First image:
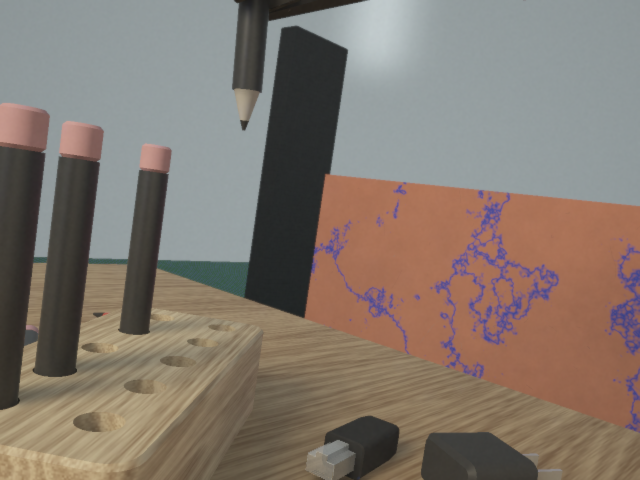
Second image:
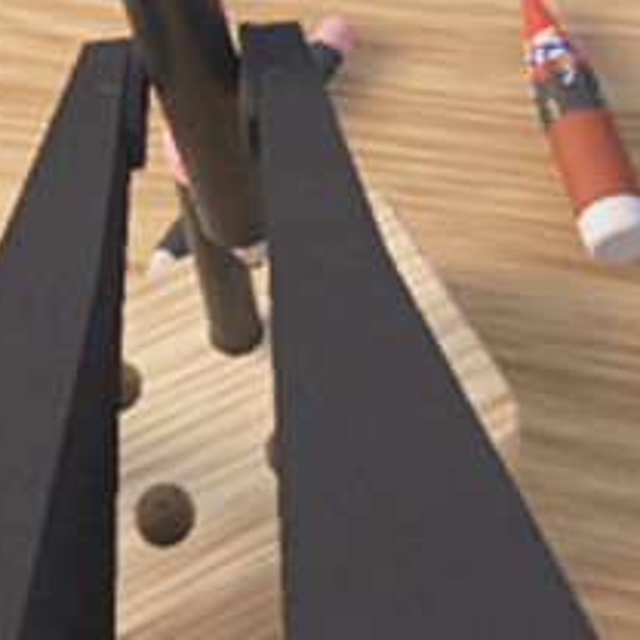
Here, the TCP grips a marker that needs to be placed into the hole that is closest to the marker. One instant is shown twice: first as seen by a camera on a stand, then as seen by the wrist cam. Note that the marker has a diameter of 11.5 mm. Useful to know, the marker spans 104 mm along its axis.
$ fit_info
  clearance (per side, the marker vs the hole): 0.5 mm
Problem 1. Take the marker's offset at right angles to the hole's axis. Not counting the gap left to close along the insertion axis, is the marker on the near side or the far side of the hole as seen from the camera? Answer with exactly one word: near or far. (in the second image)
near
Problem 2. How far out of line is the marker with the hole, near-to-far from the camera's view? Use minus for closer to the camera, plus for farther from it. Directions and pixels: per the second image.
-6.2 mm
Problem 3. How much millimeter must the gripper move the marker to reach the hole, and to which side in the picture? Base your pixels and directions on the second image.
1.2 mm to the right
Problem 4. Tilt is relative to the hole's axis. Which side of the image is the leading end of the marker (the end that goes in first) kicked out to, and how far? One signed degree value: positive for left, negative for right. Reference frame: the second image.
-4°
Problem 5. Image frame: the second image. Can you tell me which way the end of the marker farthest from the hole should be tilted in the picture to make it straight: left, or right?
Right
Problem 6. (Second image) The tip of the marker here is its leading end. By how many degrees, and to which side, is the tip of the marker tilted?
4° to the right
